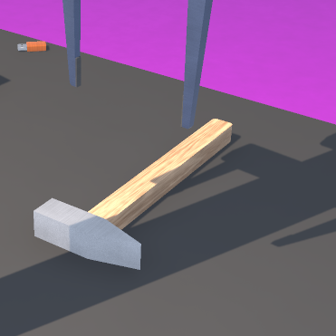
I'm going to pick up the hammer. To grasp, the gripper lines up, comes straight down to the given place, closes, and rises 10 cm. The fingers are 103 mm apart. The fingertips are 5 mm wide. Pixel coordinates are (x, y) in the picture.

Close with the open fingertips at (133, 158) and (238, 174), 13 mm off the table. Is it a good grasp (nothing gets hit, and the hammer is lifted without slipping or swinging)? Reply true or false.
false
